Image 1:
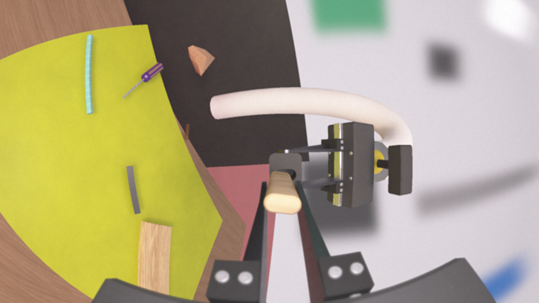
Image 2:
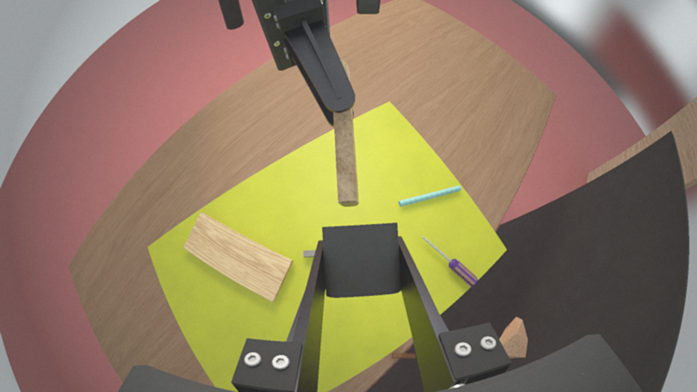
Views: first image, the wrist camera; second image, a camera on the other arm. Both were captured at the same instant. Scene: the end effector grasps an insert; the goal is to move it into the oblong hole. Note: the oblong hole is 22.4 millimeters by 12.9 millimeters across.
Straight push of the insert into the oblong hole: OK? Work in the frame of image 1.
No. Turn the insert 9° counterclockwise, as seen from its back end. Shift the insert 6.4 mm right. Then push it straight in.
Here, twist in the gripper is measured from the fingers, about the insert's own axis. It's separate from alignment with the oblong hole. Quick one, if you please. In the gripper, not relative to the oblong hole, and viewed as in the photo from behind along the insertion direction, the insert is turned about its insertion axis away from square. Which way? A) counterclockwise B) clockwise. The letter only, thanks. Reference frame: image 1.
B
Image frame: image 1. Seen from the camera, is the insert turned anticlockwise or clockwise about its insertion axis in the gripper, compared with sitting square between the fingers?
Clockwise
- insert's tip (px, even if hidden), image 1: [280, 177]
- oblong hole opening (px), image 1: [285, 175]
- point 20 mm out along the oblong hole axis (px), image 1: [287, 178]
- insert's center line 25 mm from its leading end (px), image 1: [280, 181]
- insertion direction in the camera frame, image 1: [0.02, -0.02, 1.00]
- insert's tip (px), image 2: [349, 205]
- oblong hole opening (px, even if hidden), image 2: [350, 225]
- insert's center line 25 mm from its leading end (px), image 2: [346, 162]
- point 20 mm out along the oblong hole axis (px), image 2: [348, 189]
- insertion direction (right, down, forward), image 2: [0.05, 0.99, -0.13]
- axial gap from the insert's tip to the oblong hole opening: 12.0 mm
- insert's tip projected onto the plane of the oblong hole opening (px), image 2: [350, 225]
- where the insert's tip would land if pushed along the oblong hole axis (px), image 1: [279, 175]
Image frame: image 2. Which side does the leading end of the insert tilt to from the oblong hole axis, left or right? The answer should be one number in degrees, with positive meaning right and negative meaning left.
0
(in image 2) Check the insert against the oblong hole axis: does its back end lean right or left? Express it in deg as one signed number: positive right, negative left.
0
